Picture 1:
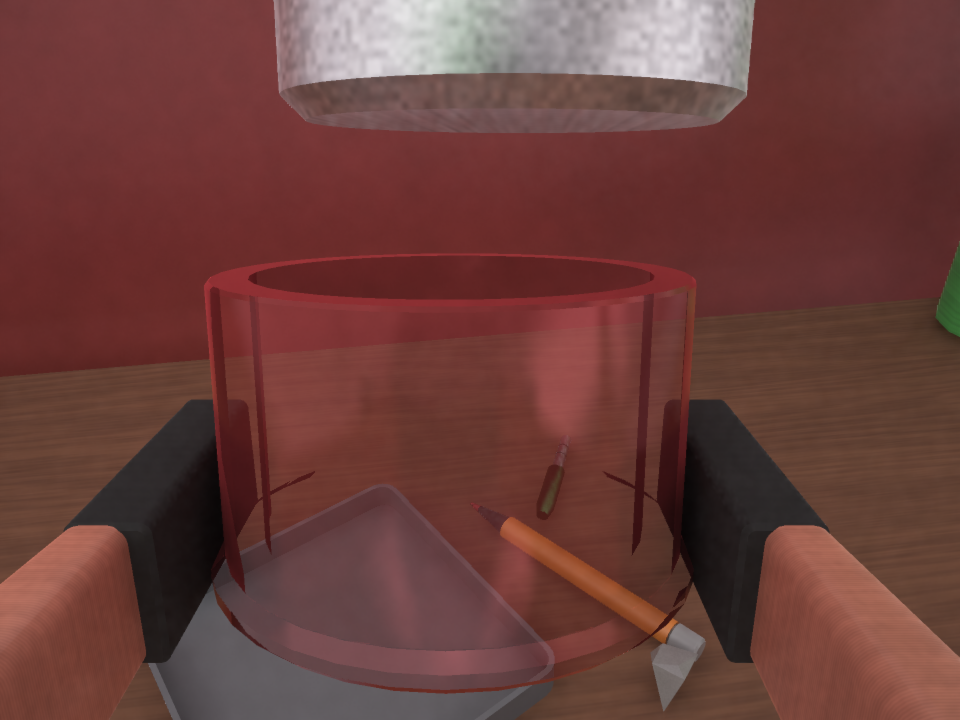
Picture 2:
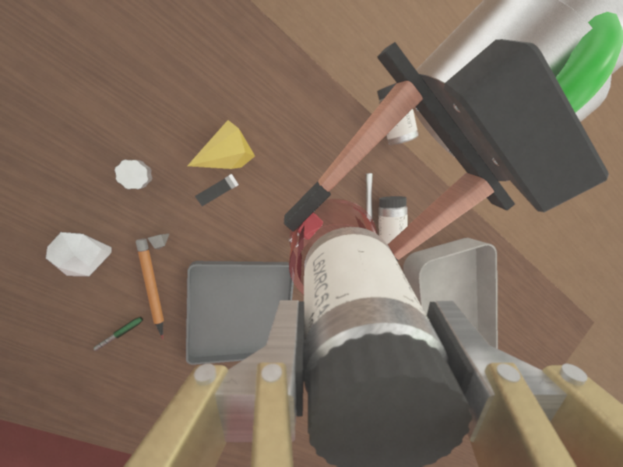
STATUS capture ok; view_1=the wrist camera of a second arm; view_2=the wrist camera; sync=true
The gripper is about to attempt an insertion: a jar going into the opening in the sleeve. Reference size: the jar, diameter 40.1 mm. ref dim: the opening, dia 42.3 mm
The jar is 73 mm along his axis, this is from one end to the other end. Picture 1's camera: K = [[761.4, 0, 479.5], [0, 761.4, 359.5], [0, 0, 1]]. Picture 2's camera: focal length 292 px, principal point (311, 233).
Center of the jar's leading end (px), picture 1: (510, 123)
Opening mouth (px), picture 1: (453, 272)
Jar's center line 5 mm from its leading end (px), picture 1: (511, 64)
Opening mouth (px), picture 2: (337, 267)
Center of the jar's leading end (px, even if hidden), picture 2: (347, 264)
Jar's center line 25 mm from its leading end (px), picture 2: (356, 299)
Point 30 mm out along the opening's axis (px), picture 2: (342, 306)
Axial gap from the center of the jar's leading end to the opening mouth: 14 mm
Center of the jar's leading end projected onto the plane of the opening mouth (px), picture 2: (344, 249)
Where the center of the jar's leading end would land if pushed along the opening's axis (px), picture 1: (508, 283)
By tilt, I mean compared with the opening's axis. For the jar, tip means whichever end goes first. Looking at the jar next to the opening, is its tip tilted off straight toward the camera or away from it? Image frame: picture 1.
Its tip is tilted off away from the camera.
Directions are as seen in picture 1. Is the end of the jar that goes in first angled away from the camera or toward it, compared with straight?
away
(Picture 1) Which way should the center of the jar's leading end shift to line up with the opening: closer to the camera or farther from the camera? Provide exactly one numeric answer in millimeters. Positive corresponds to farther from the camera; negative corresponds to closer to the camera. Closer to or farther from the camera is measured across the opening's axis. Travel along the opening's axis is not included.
10
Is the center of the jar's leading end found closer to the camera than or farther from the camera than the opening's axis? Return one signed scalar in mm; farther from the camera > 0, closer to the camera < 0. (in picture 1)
-10
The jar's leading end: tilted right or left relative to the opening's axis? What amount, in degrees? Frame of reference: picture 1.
0°
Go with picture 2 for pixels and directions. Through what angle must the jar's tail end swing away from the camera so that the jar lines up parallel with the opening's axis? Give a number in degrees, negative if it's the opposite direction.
1
